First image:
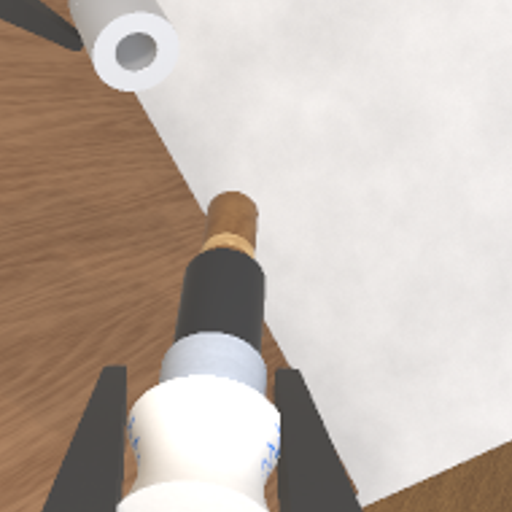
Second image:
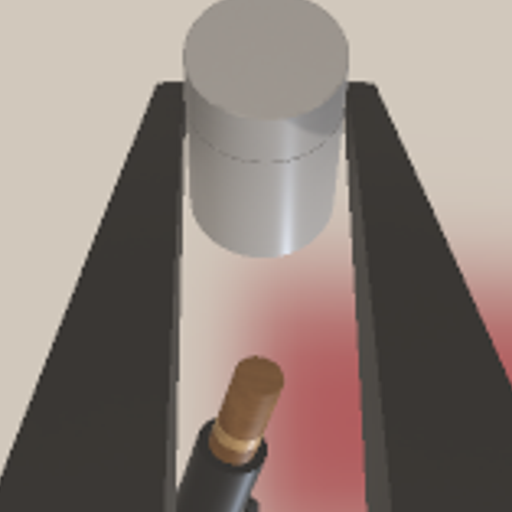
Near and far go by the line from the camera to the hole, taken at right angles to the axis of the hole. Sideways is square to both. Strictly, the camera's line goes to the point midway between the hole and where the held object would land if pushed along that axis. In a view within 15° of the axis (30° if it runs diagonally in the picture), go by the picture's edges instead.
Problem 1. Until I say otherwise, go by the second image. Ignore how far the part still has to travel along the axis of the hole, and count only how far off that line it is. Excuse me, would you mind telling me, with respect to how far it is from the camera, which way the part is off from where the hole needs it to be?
Too far from the camera
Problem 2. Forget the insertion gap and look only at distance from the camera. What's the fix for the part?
Move it toward the camera.
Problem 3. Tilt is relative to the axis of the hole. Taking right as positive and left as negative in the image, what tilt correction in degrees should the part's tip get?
-13°
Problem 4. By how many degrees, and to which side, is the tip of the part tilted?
13° to the right
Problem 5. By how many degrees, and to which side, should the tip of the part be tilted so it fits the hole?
13° to the left
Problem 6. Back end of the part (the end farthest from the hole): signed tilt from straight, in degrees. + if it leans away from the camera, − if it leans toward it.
-15°
